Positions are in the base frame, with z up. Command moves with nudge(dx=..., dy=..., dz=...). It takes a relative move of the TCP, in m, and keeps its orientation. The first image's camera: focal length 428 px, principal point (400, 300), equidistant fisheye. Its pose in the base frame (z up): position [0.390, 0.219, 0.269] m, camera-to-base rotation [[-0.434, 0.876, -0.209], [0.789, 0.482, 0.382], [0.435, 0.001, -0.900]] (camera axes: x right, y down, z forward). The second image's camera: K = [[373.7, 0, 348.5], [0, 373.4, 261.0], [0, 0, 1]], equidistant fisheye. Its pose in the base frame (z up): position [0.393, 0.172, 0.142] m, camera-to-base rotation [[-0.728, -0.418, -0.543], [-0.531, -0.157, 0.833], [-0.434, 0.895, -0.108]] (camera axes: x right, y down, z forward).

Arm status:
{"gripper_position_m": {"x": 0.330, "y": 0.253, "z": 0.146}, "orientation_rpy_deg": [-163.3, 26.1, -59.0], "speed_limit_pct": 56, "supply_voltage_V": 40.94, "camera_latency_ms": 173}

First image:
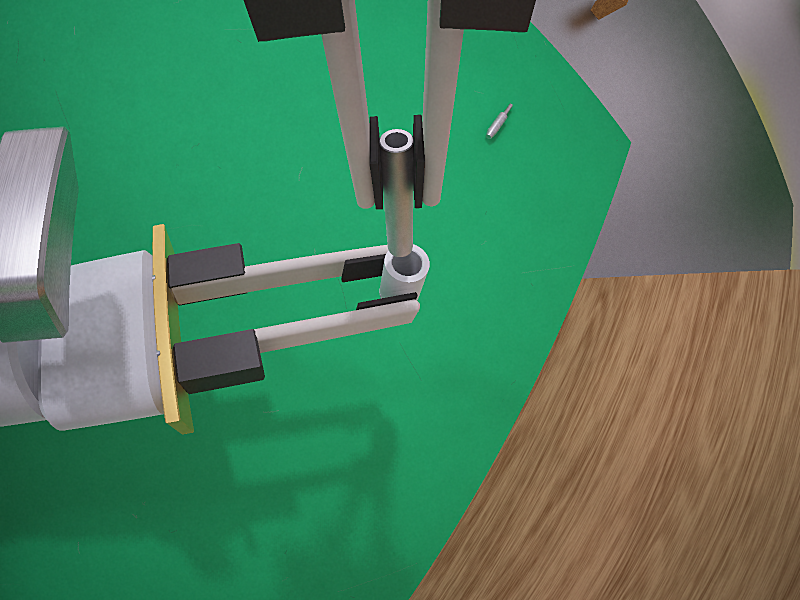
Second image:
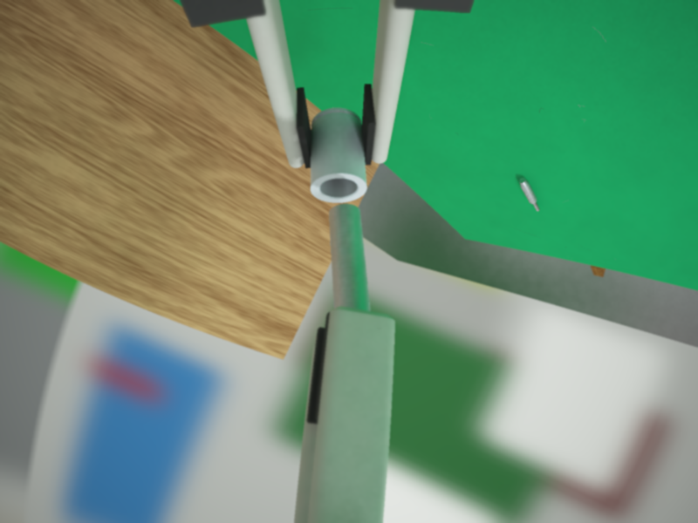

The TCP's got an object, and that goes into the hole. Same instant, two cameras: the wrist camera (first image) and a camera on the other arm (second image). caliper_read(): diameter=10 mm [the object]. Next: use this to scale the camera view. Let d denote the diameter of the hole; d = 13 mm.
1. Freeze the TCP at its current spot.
nudge(dx=0.000, dy=0.000, dz=0.000)
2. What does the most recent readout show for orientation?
[-163.3, 26.1, -59.0]
